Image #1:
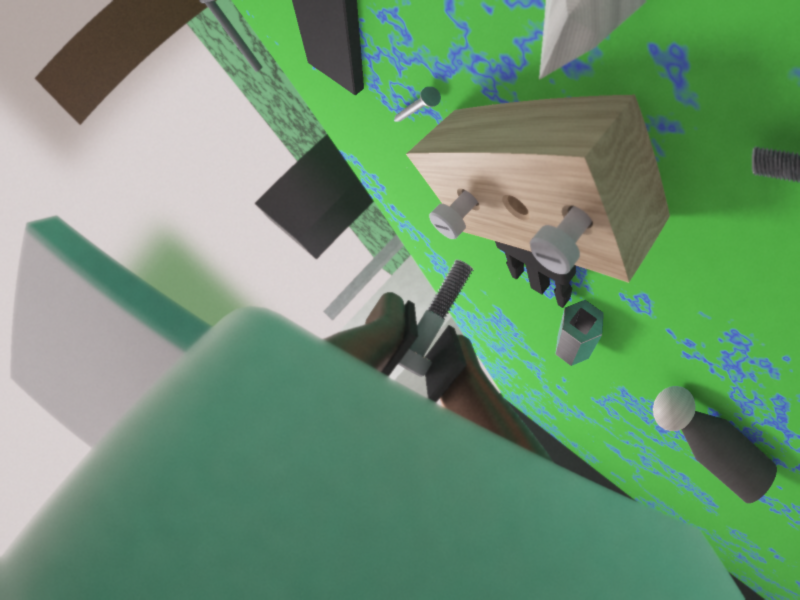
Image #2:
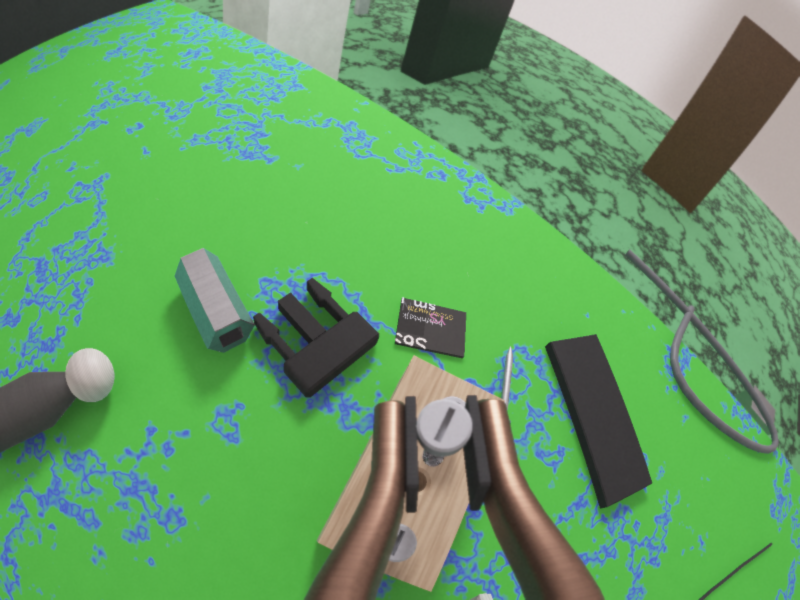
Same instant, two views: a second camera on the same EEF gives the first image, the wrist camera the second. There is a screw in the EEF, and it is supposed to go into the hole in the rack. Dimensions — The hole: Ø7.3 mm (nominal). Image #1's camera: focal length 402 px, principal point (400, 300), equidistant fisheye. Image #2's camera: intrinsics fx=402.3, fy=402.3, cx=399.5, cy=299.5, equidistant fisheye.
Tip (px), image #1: (464, 264)
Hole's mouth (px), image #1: (515, 207)
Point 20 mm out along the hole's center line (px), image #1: (470, 258)
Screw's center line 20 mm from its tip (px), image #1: (427, 328)
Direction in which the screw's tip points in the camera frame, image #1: [0.51, -0.86, 0.07]
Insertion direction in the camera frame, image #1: [0.67, -0.73, 0.12]
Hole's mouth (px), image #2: (416, 481)
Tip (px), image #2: (432, 456)
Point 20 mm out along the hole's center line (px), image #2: (434, 471)
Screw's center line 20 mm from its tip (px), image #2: (439, 439)
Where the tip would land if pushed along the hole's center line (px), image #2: (414, 468)
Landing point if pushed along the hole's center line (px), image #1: (511, 212)

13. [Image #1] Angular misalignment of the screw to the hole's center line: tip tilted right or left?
Left

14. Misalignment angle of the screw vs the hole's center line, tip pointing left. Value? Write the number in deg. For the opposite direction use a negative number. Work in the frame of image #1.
11.8

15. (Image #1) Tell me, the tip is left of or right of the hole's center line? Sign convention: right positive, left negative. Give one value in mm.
0.0

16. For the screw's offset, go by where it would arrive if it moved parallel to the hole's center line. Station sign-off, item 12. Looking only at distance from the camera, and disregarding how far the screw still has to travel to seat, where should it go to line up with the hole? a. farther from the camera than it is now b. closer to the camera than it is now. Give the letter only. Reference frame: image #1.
b

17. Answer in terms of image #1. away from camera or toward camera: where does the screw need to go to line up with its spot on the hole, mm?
toward camera, 4.2 mm

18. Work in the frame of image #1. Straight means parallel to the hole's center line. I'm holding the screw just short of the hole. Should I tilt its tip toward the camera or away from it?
Away from the camera.

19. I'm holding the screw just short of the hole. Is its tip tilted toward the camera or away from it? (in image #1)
Toward the camera.
